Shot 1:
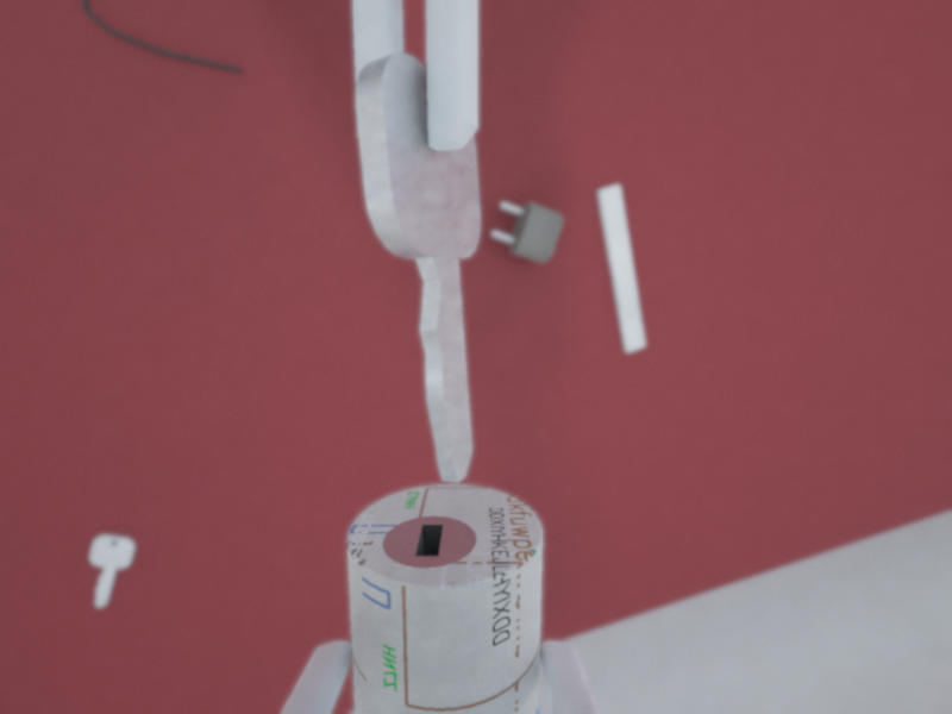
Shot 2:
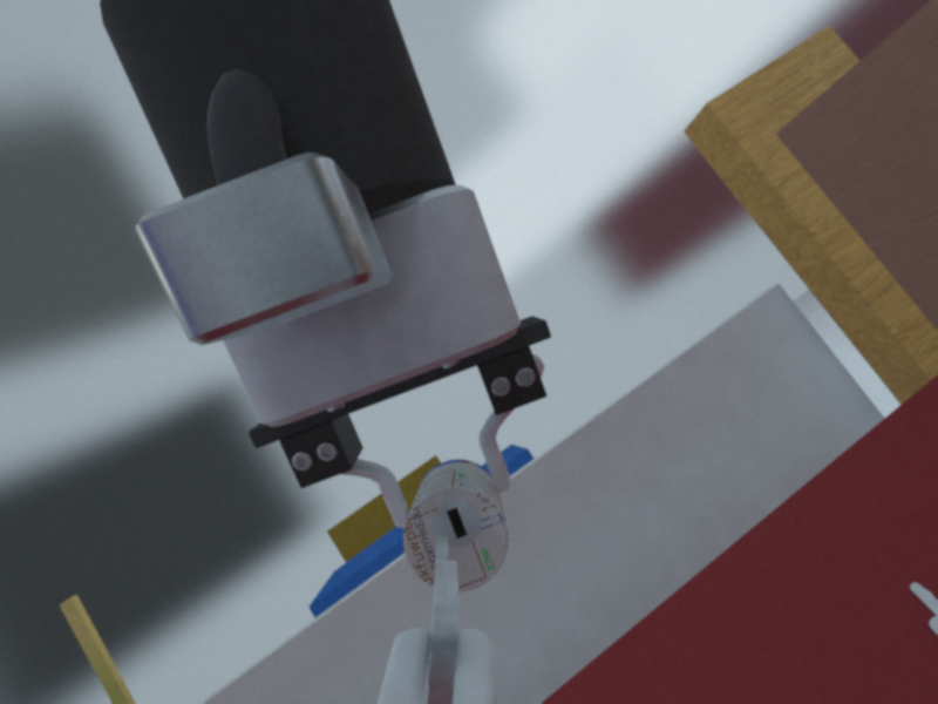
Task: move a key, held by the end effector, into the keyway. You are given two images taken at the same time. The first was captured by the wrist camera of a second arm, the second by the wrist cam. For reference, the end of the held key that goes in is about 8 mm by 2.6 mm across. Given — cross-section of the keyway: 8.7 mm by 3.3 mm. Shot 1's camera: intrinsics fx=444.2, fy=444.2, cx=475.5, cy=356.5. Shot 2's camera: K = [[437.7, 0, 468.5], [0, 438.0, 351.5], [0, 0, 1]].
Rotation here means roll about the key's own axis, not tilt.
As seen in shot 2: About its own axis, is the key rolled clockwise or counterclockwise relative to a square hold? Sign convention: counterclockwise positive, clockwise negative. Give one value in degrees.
-5
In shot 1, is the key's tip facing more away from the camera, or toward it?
Away
